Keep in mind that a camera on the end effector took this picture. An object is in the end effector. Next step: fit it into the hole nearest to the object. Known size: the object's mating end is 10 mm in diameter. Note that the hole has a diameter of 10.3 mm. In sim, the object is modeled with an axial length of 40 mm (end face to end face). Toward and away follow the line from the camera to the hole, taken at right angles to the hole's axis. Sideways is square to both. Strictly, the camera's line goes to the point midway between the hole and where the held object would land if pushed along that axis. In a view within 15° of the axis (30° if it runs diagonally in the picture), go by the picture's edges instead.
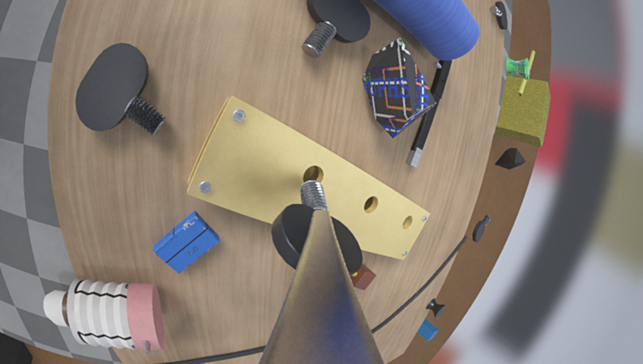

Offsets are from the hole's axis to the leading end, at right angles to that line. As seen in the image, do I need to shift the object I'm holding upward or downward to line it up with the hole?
upward
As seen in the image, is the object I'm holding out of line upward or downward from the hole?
downward
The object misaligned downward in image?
Yes
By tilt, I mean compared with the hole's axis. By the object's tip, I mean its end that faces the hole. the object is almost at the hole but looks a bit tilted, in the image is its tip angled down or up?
its tip is angled up.
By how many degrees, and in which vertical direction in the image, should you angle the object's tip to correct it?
28° down
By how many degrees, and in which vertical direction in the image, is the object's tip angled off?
28° up
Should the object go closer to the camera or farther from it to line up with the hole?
Farther
